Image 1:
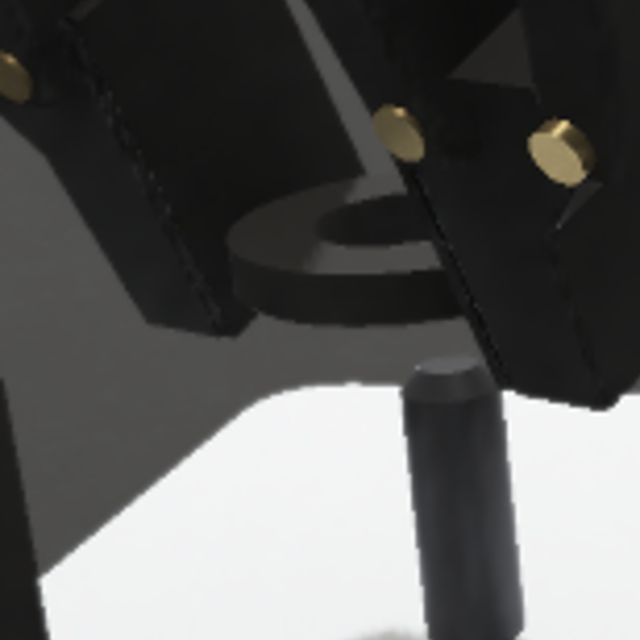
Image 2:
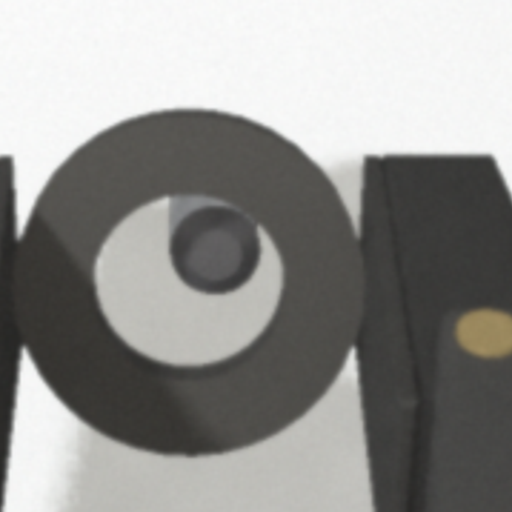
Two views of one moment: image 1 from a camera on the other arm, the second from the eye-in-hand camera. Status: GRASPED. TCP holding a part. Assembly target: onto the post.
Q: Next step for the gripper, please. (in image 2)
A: It's lined up and straight, so slide it straight on.
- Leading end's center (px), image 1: [417, 270]
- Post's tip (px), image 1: [448, 364]
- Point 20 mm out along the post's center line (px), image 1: [423, 125]
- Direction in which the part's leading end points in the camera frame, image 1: [0.06, 0.95, 0.32]
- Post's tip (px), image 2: [215, 255]
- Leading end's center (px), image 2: [188, 275]
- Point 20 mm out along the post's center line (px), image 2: [222, 316]
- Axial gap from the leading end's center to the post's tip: 7.6 mm
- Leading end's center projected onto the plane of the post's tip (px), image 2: [187, 254]
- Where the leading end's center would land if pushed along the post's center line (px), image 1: [427, 359]
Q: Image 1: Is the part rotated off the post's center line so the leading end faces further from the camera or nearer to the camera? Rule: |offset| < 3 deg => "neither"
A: neither
